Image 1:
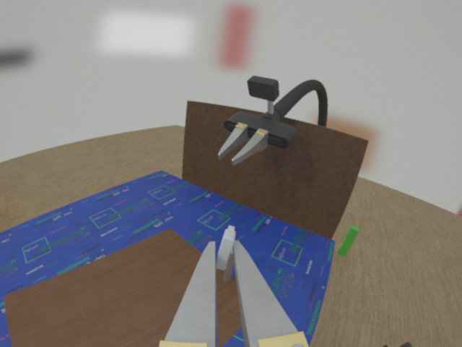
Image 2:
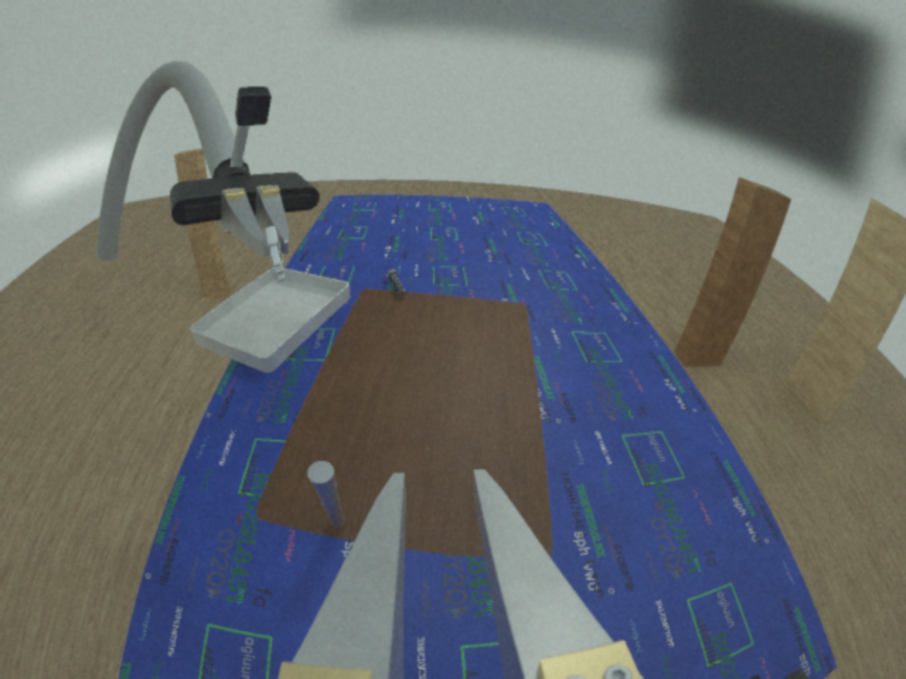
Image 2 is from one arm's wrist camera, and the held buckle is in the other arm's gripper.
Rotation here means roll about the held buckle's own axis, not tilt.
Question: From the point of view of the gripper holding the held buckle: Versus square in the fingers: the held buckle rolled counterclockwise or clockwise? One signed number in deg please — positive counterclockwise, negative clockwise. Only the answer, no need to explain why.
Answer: -18

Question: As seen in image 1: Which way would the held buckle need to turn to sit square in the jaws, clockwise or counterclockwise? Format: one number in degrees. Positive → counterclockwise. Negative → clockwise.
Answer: +18

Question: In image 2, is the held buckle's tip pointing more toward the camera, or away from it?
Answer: toward

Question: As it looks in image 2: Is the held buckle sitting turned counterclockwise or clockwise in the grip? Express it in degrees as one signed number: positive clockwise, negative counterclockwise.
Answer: -18
